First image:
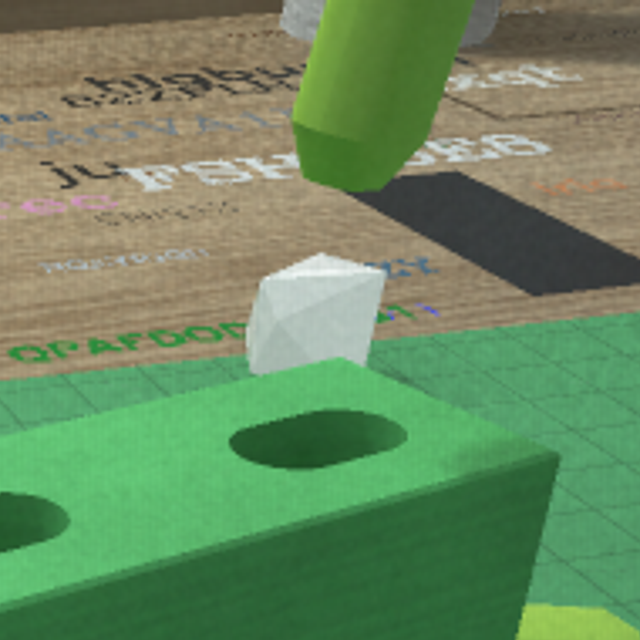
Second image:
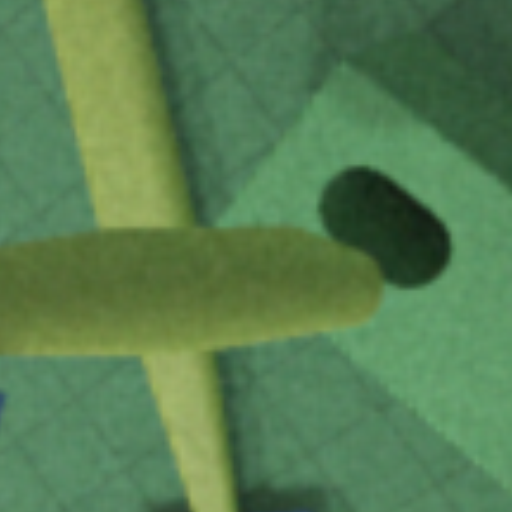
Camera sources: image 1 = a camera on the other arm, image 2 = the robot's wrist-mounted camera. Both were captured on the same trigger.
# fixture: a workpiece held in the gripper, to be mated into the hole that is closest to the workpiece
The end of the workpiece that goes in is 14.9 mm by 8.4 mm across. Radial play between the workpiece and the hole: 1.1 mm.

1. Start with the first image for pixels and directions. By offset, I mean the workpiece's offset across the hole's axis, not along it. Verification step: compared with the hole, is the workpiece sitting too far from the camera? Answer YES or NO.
YES
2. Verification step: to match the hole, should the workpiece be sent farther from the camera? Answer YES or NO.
NO
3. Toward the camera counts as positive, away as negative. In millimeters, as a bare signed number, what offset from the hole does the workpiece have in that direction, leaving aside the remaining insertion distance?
-2
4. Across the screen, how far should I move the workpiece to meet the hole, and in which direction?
1 mm to the right
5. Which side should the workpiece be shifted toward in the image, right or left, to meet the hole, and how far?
Right, 1 mm
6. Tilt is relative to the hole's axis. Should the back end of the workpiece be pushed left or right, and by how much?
Left, 10°
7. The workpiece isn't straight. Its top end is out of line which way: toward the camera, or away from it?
away
